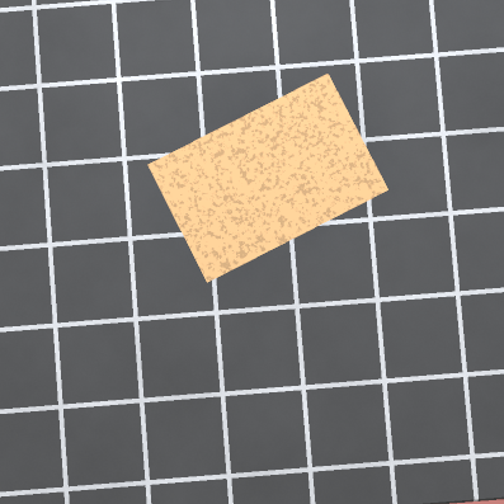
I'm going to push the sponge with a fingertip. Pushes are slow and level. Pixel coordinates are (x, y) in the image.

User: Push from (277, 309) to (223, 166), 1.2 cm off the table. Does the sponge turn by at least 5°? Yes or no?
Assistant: Yes

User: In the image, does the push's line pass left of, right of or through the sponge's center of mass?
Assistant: Left of it

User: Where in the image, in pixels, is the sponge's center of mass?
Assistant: (267, 179)
